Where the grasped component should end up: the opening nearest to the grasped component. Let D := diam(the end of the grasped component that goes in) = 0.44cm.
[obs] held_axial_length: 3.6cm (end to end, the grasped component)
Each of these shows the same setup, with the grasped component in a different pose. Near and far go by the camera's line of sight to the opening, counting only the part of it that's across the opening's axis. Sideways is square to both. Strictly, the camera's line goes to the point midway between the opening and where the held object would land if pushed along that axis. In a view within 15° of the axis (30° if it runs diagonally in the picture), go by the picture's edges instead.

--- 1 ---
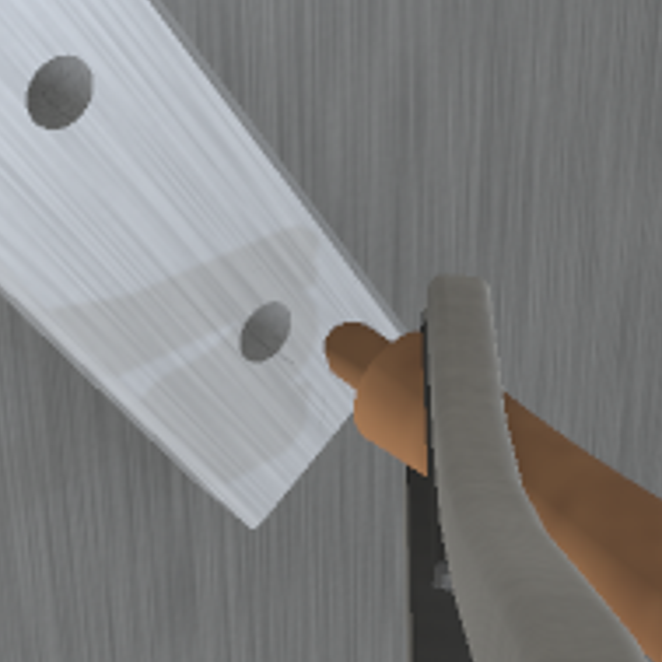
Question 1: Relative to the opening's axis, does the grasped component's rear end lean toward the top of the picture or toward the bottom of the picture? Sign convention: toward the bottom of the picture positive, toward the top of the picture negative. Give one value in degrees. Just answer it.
2

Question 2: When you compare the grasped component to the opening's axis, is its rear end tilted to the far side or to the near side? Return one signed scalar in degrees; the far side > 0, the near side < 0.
0

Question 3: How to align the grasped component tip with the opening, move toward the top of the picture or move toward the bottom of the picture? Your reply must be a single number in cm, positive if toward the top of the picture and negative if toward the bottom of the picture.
-0.25

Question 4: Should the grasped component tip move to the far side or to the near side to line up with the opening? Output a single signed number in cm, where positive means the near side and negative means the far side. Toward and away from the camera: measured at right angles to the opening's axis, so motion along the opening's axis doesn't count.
0.30
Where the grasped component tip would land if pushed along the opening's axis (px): (305, 318)

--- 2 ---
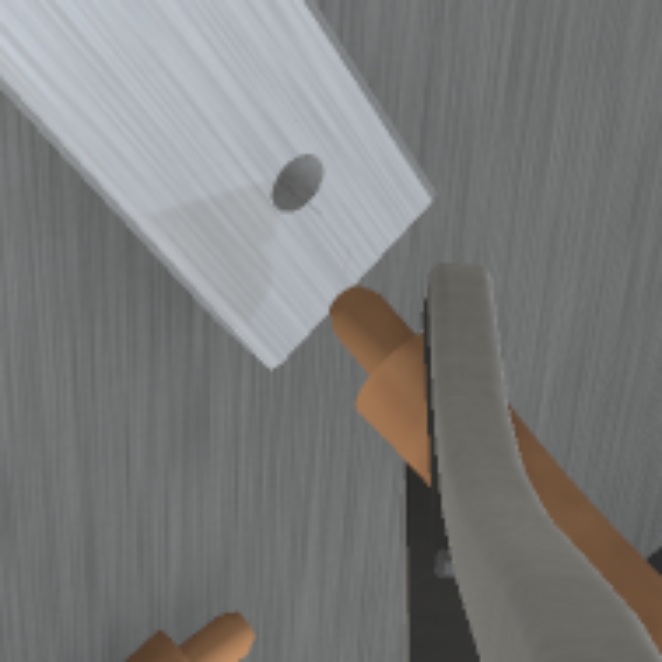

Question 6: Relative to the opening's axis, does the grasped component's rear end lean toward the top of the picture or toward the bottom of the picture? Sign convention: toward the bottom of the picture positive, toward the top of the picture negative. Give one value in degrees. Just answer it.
10

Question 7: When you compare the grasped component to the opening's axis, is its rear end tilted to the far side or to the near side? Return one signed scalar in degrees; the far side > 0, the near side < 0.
13

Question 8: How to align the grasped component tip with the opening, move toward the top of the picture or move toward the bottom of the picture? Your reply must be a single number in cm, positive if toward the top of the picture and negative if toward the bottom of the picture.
0.47
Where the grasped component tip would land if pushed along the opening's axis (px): (271, 239)

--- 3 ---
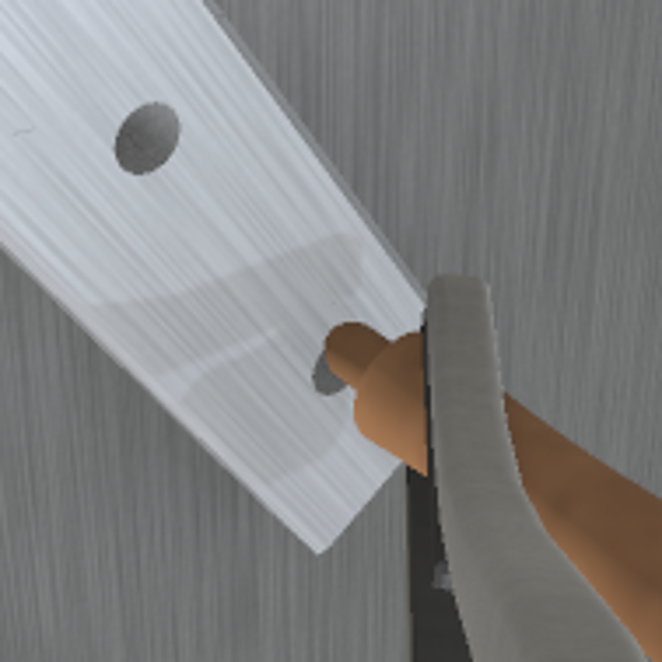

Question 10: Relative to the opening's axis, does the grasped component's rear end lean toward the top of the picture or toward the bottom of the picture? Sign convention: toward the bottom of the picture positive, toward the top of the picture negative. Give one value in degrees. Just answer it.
0

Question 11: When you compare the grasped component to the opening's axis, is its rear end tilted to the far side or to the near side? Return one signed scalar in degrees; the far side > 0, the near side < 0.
0

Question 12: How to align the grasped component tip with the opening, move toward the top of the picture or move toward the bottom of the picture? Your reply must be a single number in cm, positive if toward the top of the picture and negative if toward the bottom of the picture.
-0.16

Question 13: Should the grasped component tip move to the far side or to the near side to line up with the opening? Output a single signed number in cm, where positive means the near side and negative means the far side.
-0.24
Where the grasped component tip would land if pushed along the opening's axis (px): (334, 337)
